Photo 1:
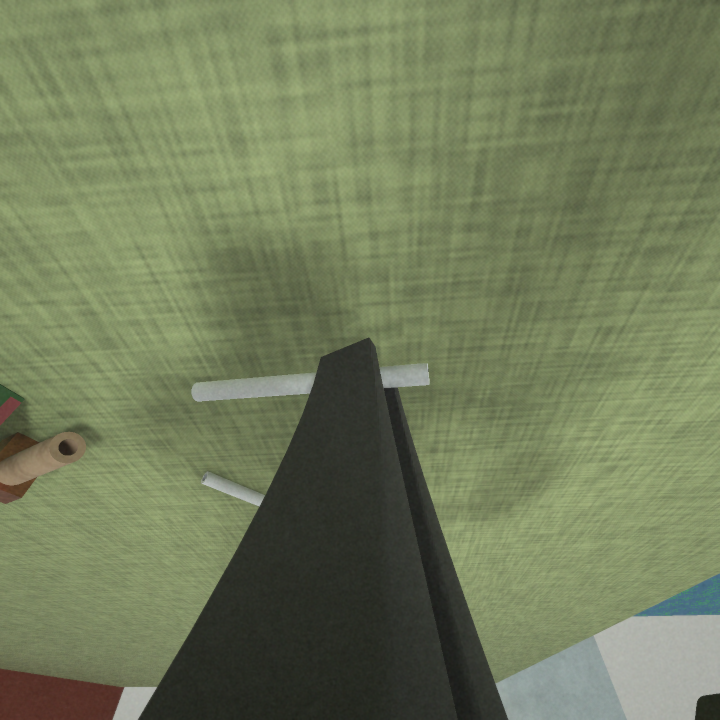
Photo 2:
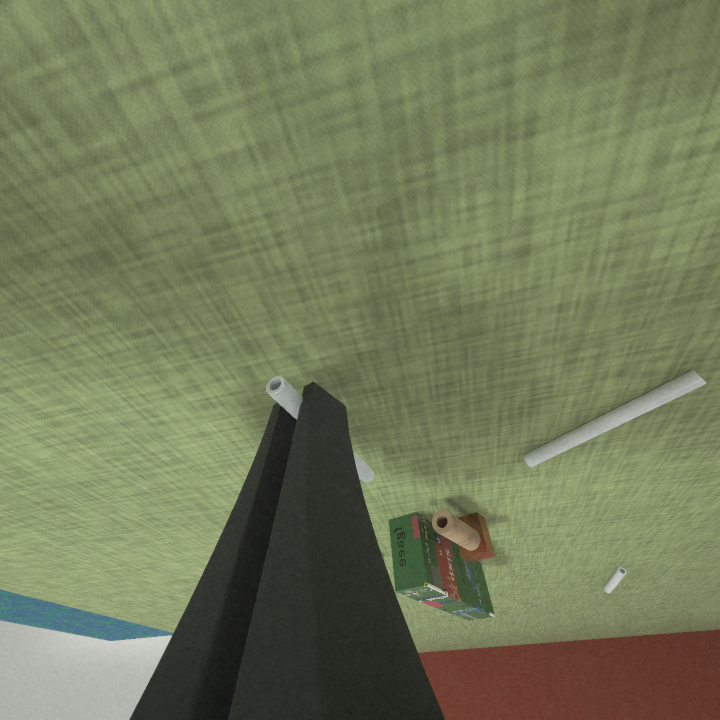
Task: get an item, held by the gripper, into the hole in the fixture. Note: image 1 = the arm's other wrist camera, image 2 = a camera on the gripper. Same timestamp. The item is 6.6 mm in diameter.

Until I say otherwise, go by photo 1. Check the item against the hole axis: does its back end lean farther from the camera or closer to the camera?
farther
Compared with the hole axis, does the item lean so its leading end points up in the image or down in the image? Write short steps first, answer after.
Leading end at (198, 391)
50 mm back along its center line: (335, 381)
If it were straight, that would be at (319, 339)
The difference has a component of 45.2 px down in the image
At about 3.23 px/mm, that's 45.2 / 3.23 = 14.0 mm
Its back end leans asin(14.0 / 50) = 16° that way, so its leading end points up in the image
Final answer: up
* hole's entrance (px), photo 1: (68, 447)
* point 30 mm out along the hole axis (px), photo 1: (115, 426)
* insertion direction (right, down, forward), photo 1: [-0.88, 0.35, 0.32]
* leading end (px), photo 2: (367, 475)
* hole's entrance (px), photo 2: (442, 521)
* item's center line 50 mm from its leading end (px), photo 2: (318, 427)
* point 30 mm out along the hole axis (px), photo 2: (415, 505)
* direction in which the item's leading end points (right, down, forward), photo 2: [0.37, 0.59, 0.72]
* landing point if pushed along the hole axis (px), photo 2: (442, 521)
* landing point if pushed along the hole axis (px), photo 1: (68, 447)
